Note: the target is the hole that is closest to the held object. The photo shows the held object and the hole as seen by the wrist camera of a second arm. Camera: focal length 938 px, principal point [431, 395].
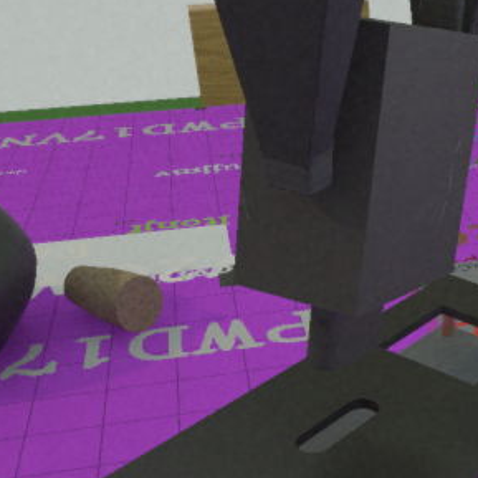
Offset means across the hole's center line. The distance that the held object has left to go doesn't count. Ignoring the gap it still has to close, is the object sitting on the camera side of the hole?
No
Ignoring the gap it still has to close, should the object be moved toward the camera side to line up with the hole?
Yes
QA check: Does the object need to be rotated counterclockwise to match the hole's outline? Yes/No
No
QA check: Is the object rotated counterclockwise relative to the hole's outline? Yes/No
Yes
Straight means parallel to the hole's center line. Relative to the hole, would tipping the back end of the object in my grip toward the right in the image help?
No
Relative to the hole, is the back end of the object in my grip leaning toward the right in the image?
Yes
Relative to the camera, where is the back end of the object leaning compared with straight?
Away from the camera
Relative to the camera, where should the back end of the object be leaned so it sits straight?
Toward the camera
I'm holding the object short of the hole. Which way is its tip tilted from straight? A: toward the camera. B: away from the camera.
A
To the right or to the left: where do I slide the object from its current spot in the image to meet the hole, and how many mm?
To the left, 1.3 mm
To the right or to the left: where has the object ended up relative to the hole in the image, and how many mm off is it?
To the right, 1.3 mm
